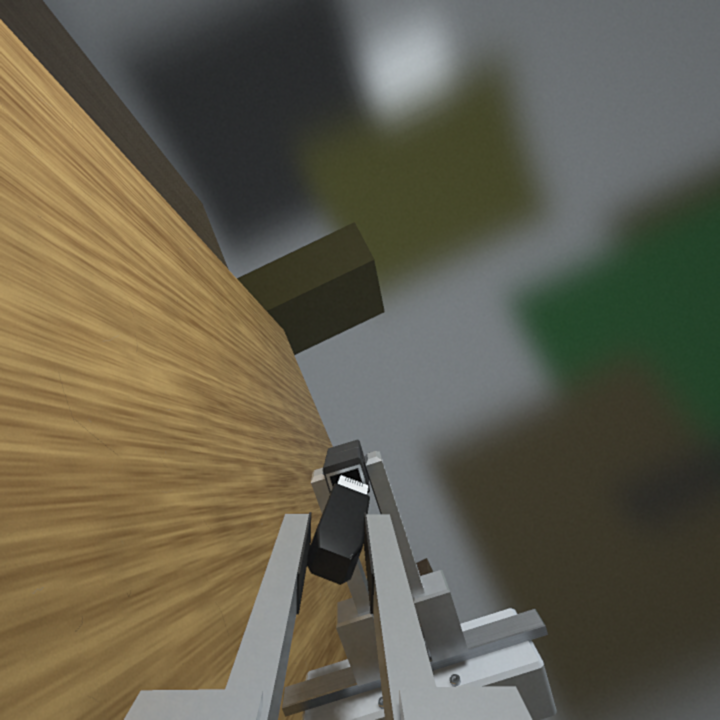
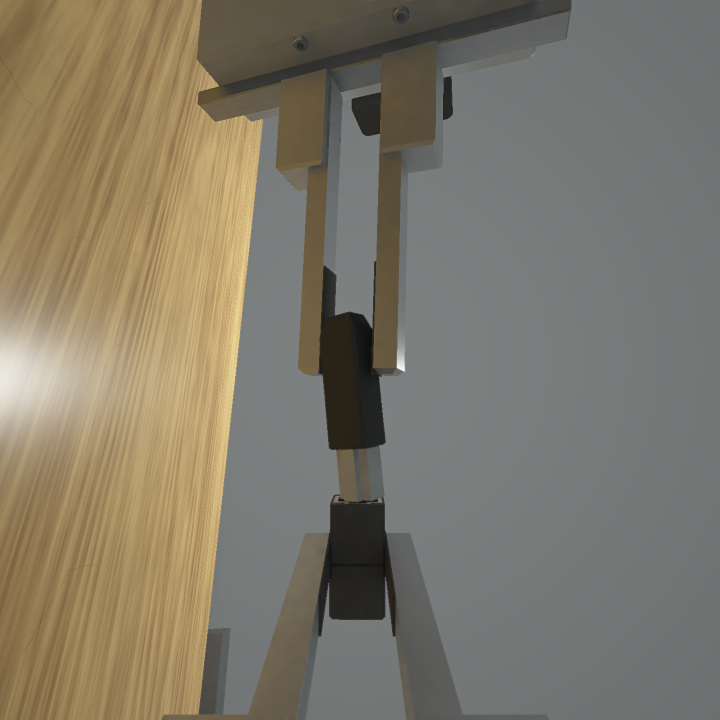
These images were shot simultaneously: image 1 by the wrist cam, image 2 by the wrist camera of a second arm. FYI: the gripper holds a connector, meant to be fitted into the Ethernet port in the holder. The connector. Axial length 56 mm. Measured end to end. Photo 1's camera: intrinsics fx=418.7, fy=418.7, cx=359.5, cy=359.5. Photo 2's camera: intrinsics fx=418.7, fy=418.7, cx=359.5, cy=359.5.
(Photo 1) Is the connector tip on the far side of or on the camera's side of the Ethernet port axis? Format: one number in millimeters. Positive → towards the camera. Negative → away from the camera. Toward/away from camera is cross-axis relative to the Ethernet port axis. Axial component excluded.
-3
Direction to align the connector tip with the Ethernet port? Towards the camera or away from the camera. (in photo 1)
towards
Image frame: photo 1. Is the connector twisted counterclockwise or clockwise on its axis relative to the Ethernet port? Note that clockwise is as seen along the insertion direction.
clockwise
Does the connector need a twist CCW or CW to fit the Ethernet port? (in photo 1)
It needs a 36° twist CCW.
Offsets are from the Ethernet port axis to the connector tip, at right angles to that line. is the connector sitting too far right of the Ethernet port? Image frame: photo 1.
yes
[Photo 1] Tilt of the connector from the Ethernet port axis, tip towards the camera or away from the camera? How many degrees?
towards, 2°
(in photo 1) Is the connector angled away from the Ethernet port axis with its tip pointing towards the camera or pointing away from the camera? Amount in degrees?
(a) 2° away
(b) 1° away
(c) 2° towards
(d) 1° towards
c
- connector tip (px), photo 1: (351,487)
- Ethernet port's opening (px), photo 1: (346,480)
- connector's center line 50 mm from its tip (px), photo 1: (333,554)
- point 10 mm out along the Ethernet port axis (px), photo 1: (345,489)
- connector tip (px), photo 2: (362,497)
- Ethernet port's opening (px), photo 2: (357,499)
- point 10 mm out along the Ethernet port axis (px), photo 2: (358,466)
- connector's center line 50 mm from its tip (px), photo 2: (346,334)
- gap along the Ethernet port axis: 1 mm
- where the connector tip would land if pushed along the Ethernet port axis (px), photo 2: (362,501)
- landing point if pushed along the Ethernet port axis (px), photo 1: (351,486)
